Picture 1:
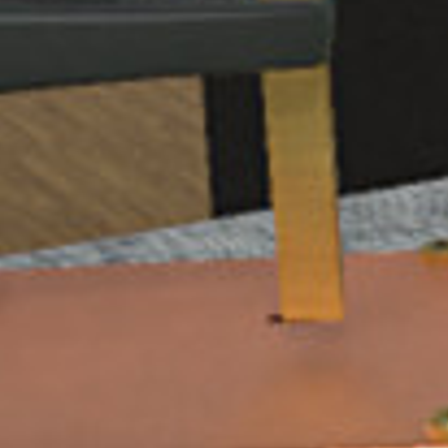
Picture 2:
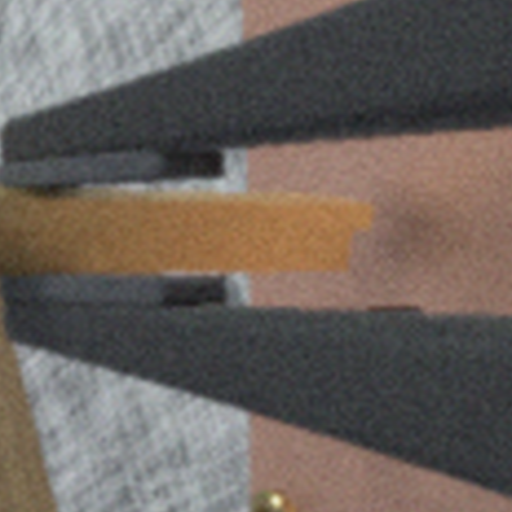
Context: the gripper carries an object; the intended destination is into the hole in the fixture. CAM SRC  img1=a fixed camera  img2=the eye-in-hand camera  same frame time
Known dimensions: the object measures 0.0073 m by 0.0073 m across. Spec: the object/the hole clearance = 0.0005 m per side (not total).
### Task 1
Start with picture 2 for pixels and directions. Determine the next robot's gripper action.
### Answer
Roll the object 11° counterclockwise, as seen from its rear end. Shift the object 12 mm down in the image and 2 mm towards the camera. Then push it straight in.
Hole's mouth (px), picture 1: (301,312)
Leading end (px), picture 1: (318,310)
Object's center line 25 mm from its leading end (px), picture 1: (303,112)
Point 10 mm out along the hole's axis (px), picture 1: (296,237)
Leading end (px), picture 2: (345,234)
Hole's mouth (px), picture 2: (393,346)
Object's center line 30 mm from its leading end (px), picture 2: (104,233)
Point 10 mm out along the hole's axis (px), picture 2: (320,351)
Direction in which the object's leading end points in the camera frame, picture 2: [0.88, 0.01, 0.47]
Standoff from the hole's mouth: 4 mm
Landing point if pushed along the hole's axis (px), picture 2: (373,234)
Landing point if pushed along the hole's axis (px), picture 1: (320,341)

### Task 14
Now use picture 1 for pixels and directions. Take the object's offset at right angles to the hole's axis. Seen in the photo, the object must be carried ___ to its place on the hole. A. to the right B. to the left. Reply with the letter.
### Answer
B

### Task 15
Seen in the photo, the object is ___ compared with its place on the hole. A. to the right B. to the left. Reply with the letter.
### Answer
A
